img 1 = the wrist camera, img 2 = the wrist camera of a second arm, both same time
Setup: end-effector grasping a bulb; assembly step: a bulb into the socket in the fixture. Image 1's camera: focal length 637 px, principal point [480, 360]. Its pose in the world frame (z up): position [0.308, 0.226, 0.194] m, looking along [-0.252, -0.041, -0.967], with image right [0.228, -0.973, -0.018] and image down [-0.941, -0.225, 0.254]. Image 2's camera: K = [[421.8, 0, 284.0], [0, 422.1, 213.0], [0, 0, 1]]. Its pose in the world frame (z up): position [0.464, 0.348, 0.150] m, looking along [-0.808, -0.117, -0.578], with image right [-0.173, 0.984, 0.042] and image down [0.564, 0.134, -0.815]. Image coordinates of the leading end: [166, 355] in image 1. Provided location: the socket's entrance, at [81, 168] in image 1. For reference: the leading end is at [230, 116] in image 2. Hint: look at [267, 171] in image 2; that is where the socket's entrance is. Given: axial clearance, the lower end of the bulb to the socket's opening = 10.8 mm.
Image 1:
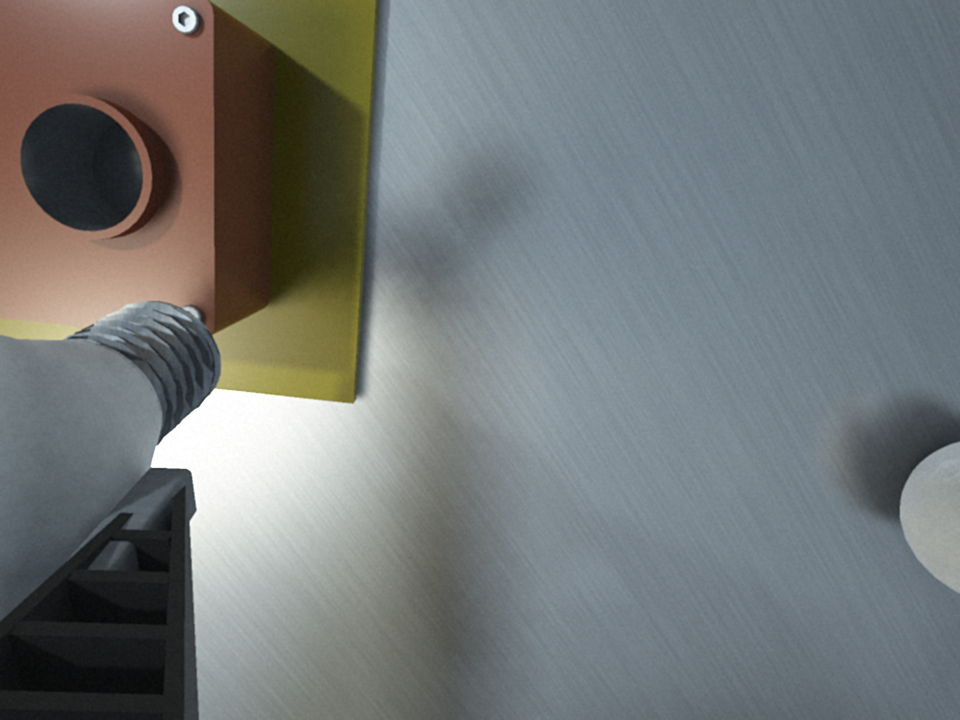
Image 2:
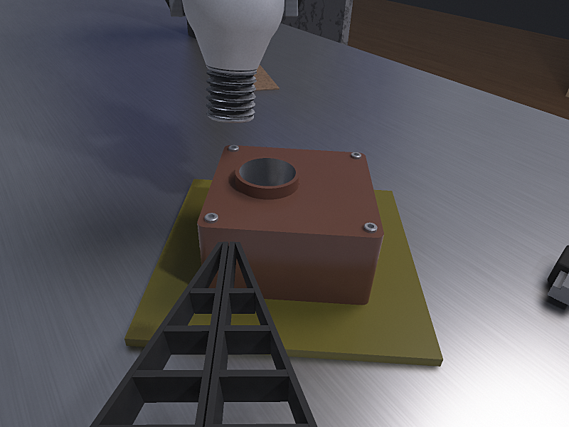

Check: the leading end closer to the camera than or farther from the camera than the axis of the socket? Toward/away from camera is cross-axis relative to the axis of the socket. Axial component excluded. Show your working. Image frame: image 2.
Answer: Image 2: leading end at [230, 116], socket at [267, 171]
Image 1: leading end at [166, 355], socket at [81, 168]
Let g be the gap along the axis, d the offset away from image 2's camera, and s the offset to the right in image 2
s ≈ -18.3 mm
In image 2 it looks 28.4 mm out along the axis: 0.87 g + 0.49 d + 0.03 s = 28.4
In image 1 it looks 38.0 mm across the axis (down is positive): 1.0 d + 0.07 s = 38.0
Solving: g = 11.2 mm, d = 39.3 mm
=> Farther

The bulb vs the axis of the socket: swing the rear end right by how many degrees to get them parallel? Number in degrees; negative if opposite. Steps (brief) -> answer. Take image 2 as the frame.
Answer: Leading end at [230, 116]
50 mm back along its center line: [233, 12]
If it were straight, that would be at [226, 14]
The difference has a component of 6.2 px right
At about 2.15 px/mm, that's 6.2 / 2.15 = 2.9 mm
Its rear end leans asin(2.9 / 50) = 3° that way, so its leading end points left
=> -3

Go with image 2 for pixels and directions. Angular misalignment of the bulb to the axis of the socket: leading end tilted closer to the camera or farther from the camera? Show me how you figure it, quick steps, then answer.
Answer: If it were straight, the bulb would be seen about 67° from end-on
It's seen about 75° from end-on
Its rear end leans 75 - 67 = 8° farther from the camera, so its leading end points closer to the camera
=> Closer

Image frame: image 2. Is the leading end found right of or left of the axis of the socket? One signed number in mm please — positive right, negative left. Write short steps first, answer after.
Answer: Leading end at [230, 116], socket at [267, 171]
Gap along the axis ≈ 10.8 mm
Pushed straight in, it lands at [231, 135]
Its miss has a component of 36.1 px left
Scale that way ≈ 1.97 px/mm
Offset = 36.1 / 1.97 = 18.3 mm
=> -18.3
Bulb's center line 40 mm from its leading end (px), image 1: [33, 447]
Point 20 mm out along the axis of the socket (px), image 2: [268, 132]
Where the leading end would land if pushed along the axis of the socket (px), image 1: [189, 343]

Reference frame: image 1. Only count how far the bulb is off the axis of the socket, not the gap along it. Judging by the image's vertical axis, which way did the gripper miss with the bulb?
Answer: Down

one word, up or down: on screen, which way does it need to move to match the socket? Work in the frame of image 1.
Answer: up

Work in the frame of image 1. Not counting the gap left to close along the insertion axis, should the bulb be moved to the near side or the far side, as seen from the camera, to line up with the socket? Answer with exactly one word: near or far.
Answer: far

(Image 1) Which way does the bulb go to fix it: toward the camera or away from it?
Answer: Away from the camera, 11.7 mm.
